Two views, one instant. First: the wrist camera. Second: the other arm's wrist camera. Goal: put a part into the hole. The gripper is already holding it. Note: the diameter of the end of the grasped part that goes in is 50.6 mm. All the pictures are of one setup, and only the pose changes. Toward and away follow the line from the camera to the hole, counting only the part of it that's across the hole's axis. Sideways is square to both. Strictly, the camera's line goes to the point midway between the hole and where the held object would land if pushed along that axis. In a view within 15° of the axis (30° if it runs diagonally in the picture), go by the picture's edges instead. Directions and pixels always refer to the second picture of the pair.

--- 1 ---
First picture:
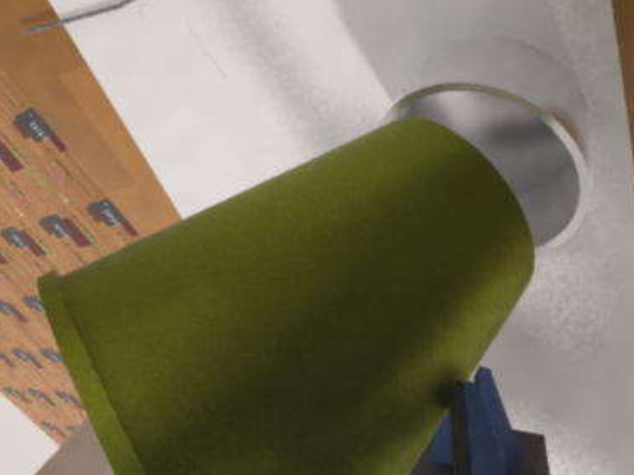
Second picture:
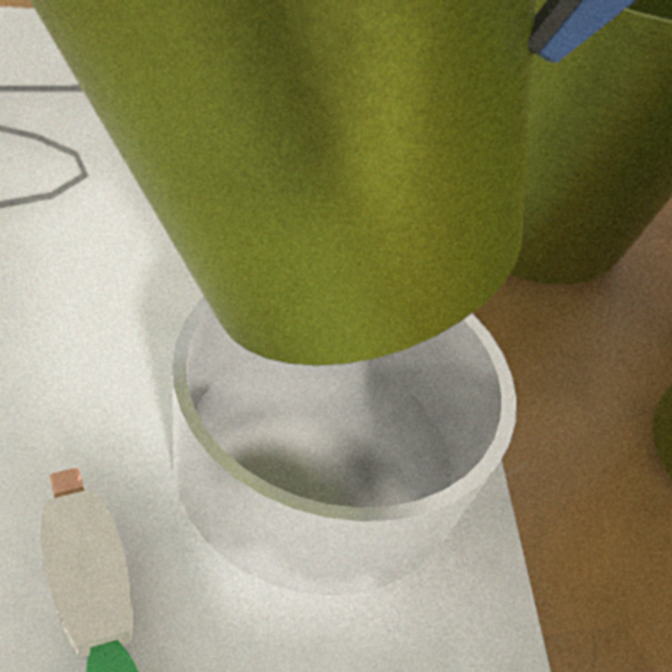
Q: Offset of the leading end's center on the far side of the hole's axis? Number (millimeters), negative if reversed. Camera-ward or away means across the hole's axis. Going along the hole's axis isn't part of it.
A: 6.4
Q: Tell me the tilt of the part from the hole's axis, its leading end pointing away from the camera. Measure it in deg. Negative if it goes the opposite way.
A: 0
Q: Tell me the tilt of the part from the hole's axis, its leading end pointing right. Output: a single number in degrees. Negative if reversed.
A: 24
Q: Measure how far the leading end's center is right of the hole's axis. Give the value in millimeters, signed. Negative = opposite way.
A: -3.1
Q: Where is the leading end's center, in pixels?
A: (356, 257)

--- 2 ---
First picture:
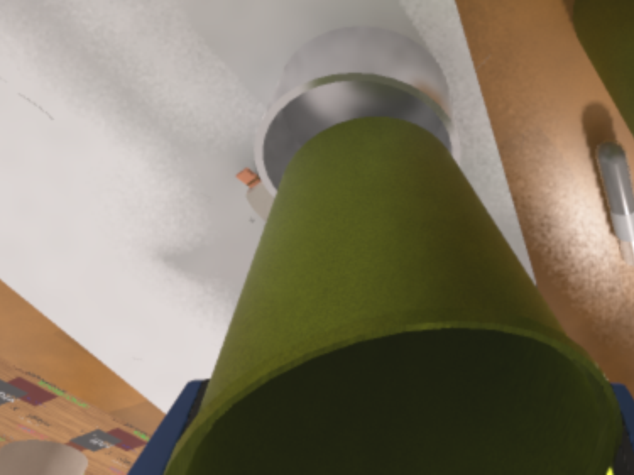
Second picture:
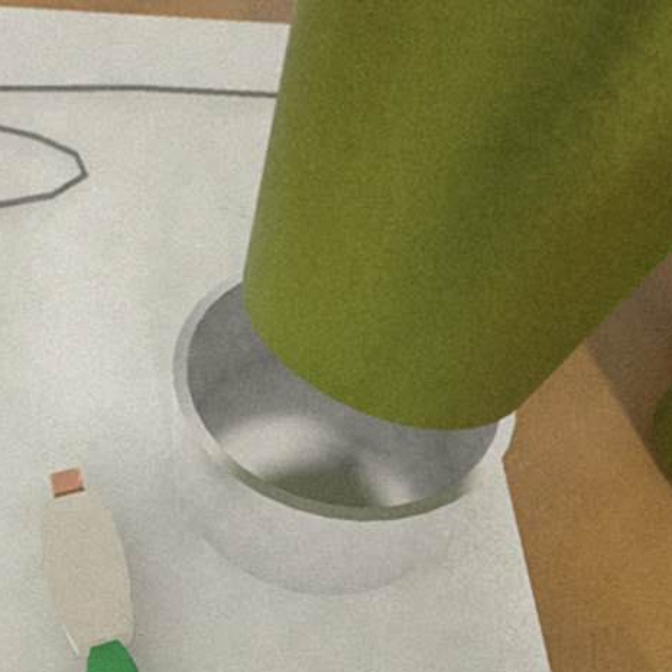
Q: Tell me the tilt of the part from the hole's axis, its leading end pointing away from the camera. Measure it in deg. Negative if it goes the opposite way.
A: -9
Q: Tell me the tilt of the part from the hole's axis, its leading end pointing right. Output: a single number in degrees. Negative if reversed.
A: -7
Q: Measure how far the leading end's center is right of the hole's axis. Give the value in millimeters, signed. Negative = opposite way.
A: 4.6
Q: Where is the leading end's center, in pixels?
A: (389, 314)

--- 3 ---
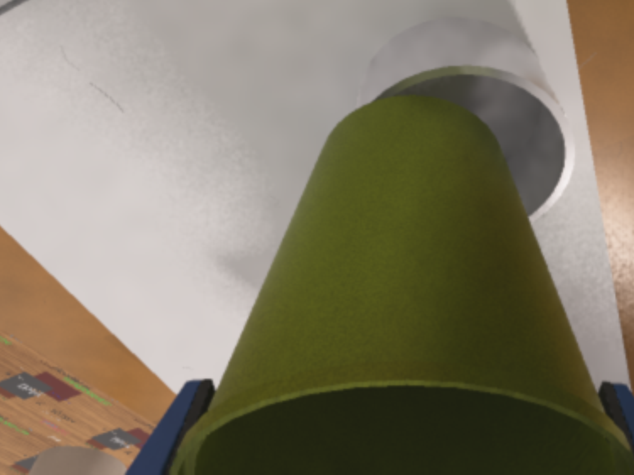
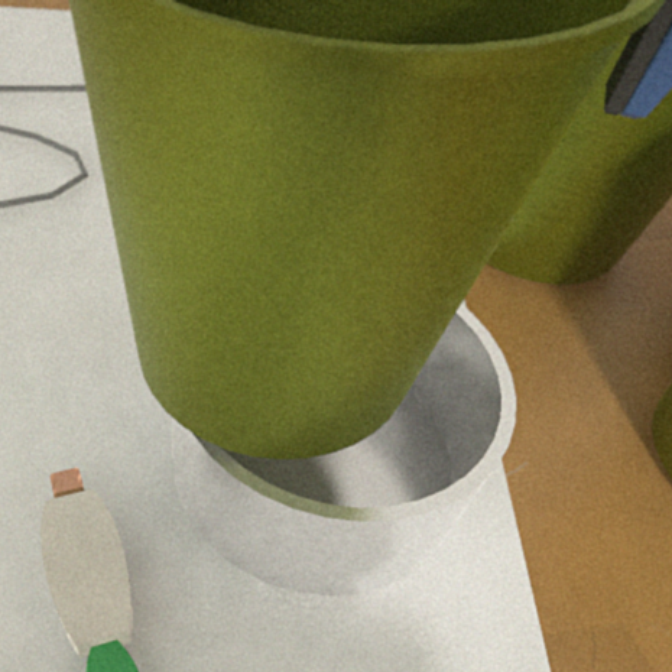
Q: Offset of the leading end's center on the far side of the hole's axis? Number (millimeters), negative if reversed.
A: 0.4
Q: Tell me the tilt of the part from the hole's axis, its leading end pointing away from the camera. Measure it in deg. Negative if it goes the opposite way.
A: 0
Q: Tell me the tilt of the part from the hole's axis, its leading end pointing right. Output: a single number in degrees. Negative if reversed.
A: 0
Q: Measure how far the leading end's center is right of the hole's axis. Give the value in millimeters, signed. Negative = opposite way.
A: -13.4
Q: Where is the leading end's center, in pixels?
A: (274, 345)

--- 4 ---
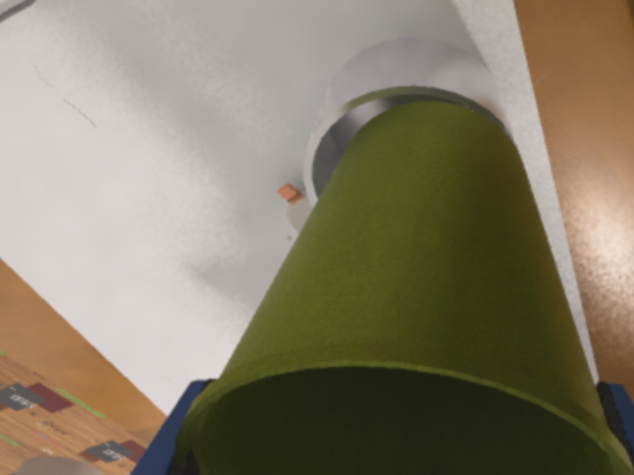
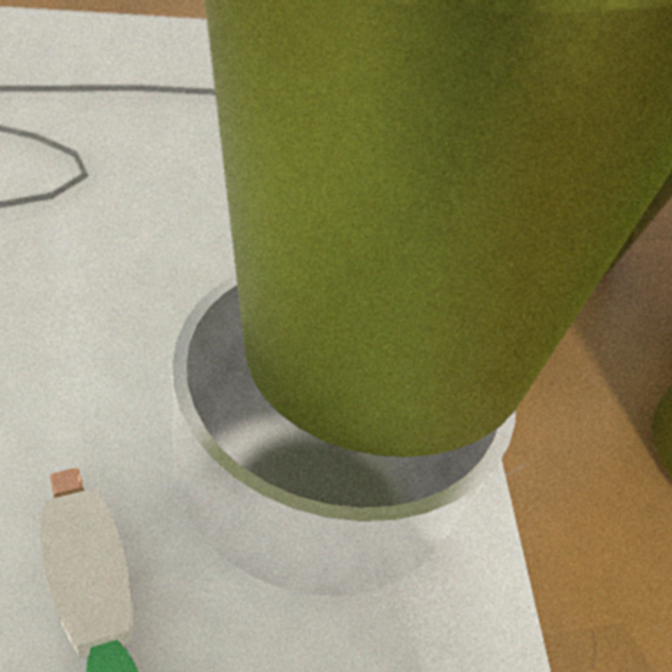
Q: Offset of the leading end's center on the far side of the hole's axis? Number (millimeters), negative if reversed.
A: 4.2
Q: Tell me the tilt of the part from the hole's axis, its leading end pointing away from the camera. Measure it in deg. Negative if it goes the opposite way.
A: -1
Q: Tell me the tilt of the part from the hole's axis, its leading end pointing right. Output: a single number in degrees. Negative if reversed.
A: 5
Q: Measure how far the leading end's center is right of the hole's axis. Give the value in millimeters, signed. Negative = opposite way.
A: 5.5
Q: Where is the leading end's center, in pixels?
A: (383, 345)

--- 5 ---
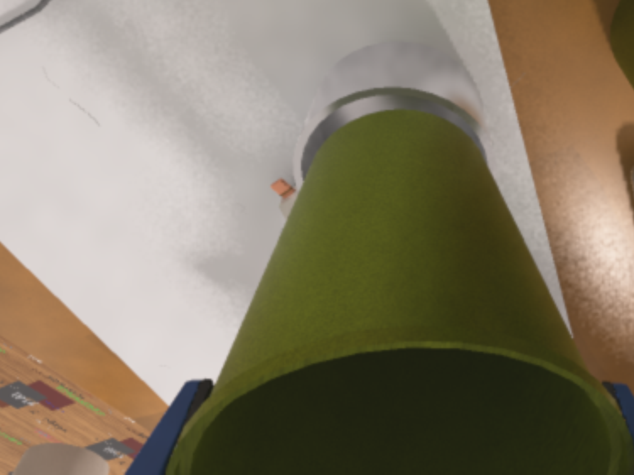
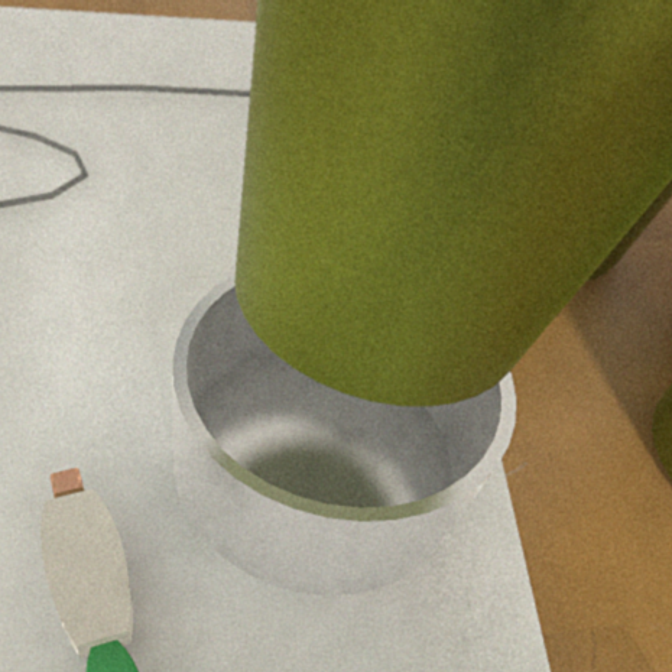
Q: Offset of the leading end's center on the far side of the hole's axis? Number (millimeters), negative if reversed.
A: 6.4
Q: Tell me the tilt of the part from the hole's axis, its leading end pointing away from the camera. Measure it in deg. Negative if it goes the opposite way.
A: -5
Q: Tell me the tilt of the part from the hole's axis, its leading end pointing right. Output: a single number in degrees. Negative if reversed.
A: -3
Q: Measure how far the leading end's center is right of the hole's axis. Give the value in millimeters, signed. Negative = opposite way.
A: 2.0
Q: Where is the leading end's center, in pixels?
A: (377, 295)
